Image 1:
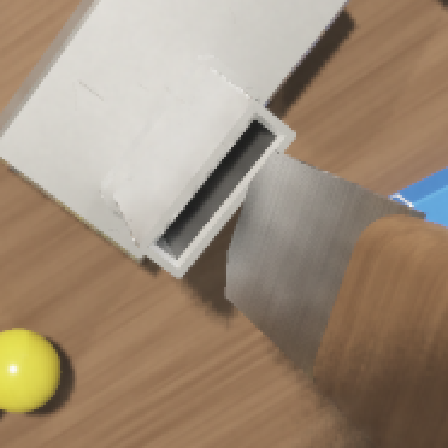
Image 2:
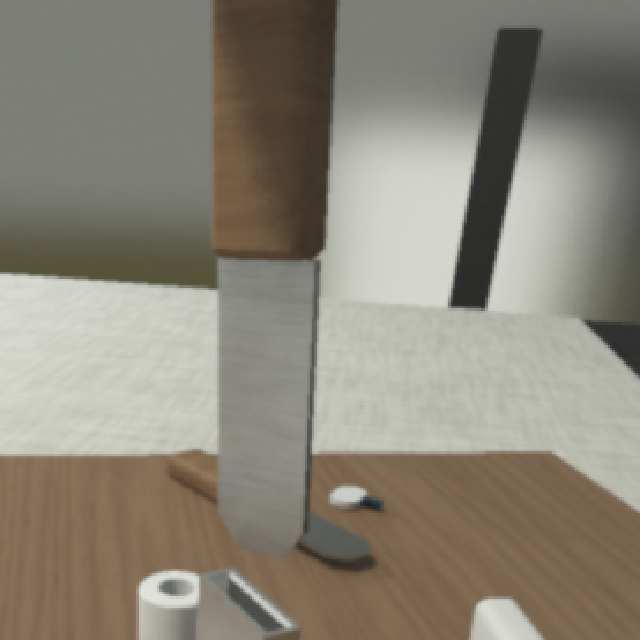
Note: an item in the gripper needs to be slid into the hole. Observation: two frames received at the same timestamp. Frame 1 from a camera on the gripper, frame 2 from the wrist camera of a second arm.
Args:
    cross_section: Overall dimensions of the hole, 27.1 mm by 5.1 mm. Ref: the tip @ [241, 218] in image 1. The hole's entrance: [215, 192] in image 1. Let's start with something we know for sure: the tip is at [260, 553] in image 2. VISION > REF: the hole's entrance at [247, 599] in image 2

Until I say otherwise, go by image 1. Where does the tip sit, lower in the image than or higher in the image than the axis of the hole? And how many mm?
lower, 2 mm
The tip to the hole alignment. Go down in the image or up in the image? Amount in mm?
up, 2 mm
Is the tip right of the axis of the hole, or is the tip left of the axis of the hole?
right
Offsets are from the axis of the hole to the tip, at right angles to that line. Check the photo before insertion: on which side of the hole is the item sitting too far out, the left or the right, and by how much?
The right, 2 mm
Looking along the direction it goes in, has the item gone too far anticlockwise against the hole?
Yes
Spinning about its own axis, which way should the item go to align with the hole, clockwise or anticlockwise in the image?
It should go clockwise.
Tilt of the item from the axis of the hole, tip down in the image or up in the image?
down
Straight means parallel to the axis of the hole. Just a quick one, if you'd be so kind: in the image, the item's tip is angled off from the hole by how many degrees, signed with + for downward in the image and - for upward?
+5°
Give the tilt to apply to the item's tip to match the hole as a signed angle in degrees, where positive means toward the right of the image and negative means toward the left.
+2°
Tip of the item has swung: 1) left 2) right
1
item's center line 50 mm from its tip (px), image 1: [342, 285]
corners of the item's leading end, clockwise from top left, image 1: [250, 181], [256, 183], [233, 253], [227, 252]
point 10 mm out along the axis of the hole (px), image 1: [227, 206]
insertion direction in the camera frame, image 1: [-0.05, -0.42, 0.91]
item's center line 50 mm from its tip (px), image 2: [265, 330]
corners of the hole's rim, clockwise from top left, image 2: [211, 577], [229, 573], [287, 625], [268, 629]
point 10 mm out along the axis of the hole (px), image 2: [250, 562]
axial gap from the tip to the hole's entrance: 12 mm
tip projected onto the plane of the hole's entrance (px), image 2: [256, 597]
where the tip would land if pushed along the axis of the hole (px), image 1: [227, 200]
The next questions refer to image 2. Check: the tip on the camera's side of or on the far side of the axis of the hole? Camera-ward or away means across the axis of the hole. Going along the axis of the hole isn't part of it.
far side
